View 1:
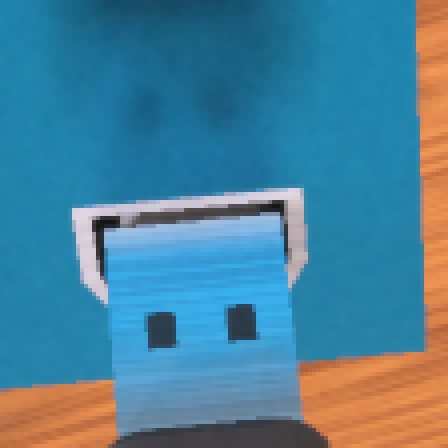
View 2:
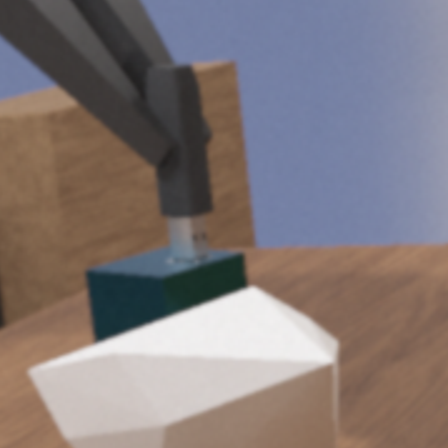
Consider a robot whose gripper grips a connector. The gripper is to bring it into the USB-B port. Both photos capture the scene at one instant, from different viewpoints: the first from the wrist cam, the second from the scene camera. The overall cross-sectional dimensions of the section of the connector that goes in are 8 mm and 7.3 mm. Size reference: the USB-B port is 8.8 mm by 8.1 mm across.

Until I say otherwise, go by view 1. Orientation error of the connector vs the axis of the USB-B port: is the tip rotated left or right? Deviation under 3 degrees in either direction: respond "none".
none
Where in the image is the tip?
[196, 262]
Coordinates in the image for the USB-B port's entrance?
[193, 257]
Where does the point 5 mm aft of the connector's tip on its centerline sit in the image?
[205, 357]
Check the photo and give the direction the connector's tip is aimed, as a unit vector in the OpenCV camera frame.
[-0.06, -0.69, 0.72]
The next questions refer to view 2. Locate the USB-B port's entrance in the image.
[191, 258]
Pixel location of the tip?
[192, 257]
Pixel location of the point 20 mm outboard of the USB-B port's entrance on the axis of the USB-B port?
[183, 185]
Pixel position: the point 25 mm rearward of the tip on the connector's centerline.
[181, 165]
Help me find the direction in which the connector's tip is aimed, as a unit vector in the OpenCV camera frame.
[0.09, 0.97, 0.22]
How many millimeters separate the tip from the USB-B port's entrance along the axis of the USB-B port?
0.2 mm
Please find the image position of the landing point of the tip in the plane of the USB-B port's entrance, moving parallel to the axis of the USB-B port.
[192, 258]
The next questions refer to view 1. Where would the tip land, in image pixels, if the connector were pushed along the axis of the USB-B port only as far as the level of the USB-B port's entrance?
[196, 258]
